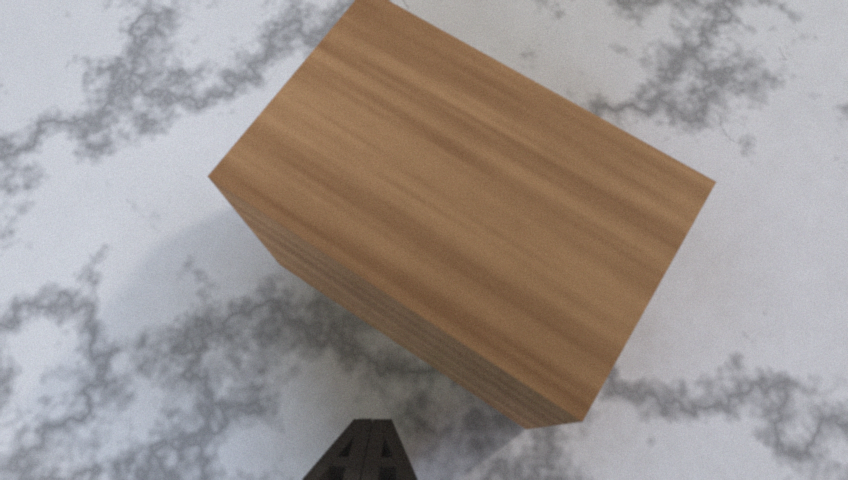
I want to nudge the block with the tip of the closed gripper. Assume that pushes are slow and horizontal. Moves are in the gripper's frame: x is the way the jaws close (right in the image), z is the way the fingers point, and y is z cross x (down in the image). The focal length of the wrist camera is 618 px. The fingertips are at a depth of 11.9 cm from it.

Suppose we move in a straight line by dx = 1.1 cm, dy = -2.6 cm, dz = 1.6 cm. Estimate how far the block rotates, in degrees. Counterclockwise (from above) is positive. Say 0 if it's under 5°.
0
